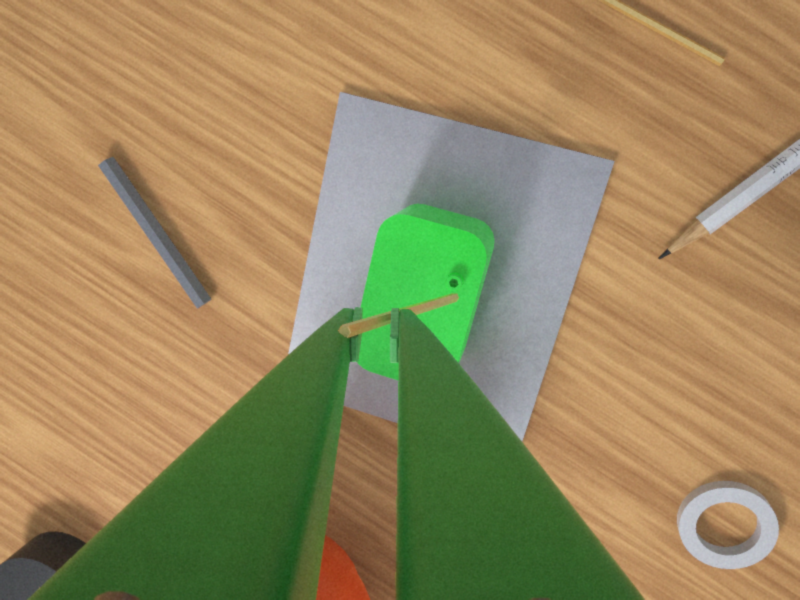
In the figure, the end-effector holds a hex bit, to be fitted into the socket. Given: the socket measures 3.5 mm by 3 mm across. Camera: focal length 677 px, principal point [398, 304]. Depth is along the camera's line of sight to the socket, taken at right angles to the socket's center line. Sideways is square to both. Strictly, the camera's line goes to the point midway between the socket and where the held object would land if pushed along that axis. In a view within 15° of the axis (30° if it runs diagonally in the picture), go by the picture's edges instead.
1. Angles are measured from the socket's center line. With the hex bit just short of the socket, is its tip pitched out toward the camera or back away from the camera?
Back away from the camera
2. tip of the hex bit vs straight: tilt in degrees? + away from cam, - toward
+4°
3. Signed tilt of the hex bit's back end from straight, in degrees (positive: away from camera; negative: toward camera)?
-4°
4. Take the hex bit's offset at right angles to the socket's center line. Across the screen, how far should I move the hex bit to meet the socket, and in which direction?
3 mm to the left
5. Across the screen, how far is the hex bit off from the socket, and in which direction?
3 mm to the right
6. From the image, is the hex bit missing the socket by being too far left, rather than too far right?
No
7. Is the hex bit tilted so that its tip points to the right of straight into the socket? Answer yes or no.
yes
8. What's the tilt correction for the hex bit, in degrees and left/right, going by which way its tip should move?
12° left
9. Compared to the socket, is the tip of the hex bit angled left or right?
Right.
